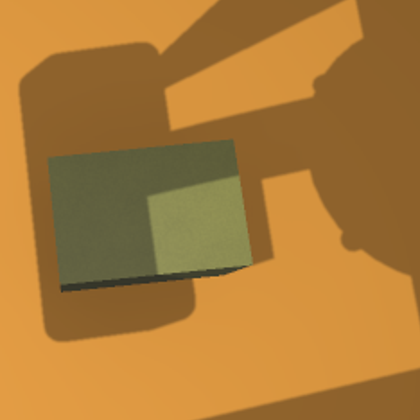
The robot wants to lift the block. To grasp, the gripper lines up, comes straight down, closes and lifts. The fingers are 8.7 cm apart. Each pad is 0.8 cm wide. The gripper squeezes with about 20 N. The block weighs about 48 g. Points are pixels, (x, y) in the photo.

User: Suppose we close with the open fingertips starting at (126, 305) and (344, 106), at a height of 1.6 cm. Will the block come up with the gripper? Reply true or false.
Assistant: false
